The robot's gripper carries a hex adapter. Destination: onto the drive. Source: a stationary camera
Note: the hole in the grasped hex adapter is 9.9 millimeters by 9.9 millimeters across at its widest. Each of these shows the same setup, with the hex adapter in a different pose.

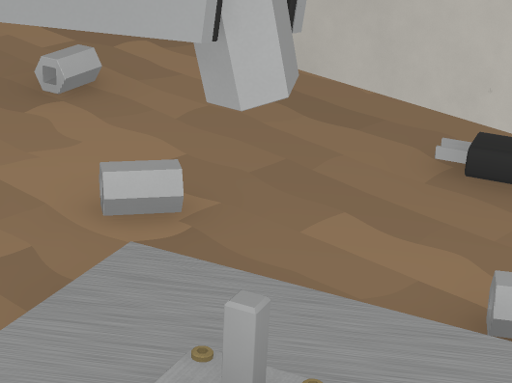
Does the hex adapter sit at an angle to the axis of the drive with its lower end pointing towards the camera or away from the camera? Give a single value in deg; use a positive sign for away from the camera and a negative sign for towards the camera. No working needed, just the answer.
7.5

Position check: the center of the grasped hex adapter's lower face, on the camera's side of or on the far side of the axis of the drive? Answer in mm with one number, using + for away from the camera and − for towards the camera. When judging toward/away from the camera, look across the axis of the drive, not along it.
-2.0

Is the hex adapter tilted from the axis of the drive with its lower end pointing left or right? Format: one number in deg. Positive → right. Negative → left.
12.7

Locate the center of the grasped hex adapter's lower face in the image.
[253, 89]

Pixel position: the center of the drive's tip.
[247, 298]

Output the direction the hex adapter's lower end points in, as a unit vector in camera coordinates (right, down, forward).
[0.19, 0.81, 0.56]

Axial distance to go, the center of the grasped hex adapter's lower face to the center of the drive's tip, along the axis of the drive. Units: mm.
57.0 mm

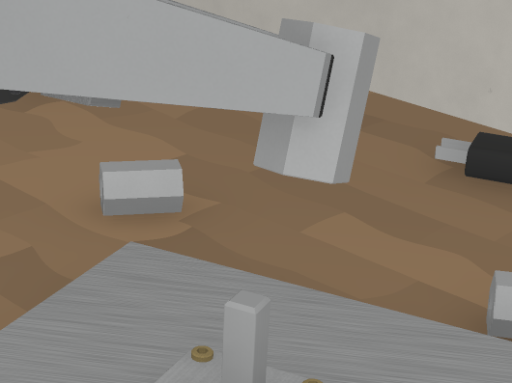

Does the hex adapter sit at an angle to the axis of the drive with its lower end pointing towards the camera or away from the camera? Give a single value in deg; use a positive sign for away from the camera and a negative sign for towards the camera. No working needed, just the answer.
-15.6

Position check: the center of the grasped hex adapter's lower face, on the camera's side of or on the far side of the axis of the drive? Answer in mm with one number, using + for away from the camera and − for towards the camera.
-13.5

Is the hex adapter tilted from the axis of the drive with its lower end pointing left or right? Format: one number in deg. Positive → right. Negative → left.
-7.8

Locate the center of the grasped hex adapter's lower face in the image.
[301, 174]

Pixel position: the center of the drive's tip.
[247, 298]

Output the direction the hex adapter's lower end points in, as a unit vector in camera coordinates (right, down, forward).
[-0.19, 0.96, 0.22]

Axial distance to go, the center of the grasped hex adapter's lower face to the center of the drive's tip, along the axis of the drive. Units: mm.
41.0 mm

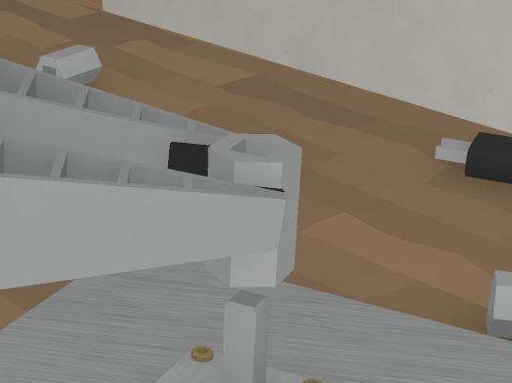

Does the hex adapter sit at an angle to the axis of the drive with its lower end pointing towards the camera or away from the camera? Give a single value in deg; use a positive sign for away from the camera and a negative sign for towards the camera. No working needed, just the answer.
0.1

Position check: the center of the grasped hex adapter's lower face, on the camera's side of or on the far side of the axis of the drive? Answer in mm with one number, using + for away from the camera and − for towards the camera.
-0.1

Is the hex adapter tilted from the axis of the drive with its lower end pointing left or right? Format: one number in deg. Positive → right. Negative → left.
0.4

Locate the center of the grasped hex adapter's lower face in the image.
[249, 270]

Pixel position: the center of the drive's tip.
[247, 298]

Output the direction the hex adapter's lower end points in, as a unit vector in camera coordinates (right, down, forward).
[-0.03, 0.88, 0.47]

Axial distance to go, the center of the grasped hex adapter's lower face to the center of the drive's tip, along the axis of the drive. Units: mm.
8.5 mm

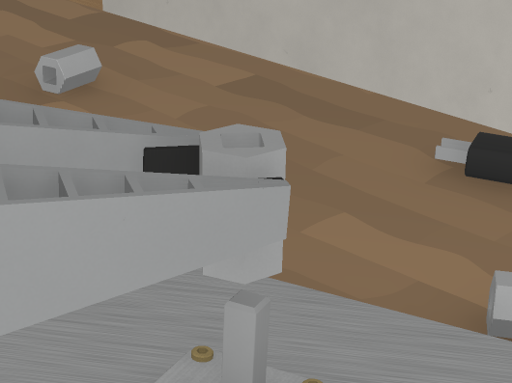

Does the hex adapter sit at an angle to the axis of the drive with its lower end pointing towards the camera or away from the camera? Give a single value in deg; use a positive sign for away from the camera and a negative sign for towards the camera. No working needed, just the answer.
1.2

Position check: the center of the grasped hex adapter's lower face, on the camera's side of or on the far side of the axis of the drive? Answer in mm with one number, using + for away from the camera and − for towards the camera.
-2.7

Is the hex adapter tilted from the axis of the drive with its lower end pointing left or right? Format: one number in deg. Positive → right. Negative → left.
1.7

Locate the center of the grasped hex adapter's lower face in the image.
[240, 263]

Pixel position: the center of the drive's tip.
[247, 298]

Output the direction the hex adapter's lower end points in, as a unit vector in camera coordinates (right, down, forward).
[-0.01, 0.87, 0.48]

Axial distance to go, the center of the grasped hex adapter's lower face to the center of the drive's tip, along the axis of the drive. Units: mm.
11.4 mm

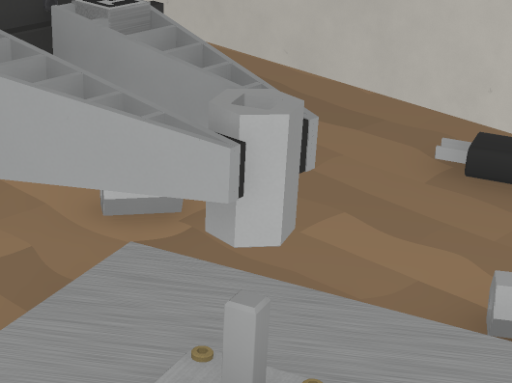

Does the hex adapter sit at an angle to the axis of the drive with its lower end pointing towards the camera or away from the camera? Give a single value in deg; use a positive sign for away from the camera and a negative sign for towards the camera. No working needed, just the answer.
0.0

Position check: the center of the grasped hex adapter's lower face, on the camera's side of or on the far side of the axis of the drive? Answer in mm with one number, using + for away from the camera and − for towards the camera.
-2.8

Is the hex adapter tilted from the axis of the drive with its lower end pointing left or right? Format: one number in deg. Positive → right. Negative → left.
0.0

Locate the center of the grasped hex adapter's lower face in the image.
[250, 230]

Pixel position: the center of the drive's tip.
[247, 298]

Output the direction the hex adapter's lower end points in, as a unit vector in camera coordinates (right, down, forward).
[-0.04, 0.88, 0.47]

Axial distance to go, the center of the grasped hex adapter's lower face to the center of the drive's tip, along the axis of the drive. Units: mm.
21.0 mm

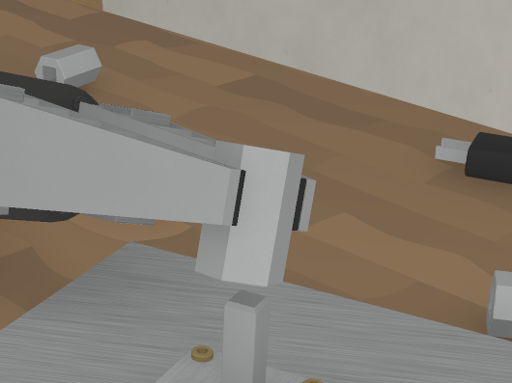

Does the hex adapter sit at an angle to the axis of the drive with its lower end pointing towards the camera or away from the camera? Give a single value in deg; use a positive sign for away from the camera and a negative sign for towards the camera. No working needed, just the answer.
-19.8

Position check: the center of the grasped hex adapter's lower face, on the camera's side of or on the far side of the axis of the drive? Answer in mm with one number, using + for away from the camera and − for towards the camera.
-4.6

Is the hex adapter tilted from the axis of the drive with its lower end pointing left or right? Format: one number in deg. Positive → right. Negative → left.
-6.7

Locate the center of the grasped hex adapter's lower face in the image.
[238, 278]

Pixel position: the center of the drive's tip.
[247, 298]

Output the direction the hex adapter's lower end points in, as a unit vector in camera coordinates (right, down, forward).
[-0.16, 0.98, 0.14]

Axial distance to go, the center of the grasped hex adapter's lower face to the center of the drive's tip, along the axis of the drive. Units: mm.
8.2 mm

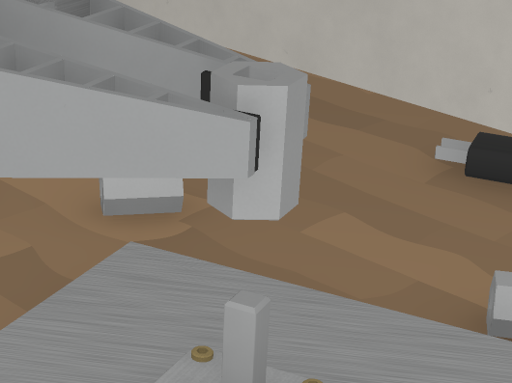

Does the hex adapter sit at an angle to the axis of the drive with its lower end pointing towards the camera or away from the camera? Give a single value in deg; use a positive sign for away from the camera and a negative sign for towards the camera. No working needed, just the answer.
0.0

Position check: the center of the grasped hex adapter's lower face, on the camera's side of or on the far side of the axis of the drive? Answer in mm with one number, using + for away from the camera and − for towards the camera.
0.0

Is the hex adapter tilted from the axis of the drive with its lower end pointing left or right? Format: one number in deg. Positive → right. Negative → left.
0.0

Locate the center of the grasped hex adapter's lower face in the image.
[252, 204]

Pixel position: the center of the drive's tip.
[247, 298]

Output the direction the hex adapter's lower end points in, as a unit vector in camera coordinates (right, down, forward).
[-0.04, 0.88, 0.47]

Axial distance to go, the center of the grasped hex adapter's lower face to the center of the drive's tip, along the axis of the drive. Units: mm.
26.9 mm

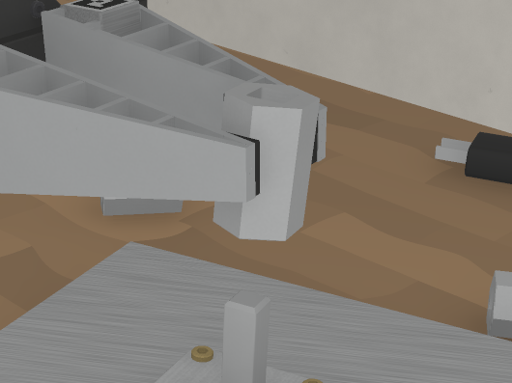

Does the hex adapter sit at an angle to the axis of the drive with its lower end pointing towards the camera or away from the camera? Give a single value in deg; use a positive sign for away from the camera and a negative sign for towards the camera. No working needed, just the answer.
-1.5

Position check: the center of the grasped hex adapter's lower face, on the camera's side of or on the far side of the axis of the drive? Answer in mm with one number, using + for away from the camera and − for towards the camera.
-0.8

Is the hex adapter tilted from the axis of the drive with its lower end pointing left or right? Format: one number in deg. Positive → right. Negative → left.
-3.0

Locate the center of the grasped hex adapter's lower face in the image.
[258, 224]

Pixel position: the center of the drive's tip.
[247, 298]

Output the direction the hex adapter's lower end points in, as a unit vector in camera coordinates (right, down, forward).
[-0.09, 0.89, 0.44]

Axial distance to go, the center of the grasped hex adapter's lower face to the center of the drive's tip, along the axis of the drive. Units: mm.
21.8 mm
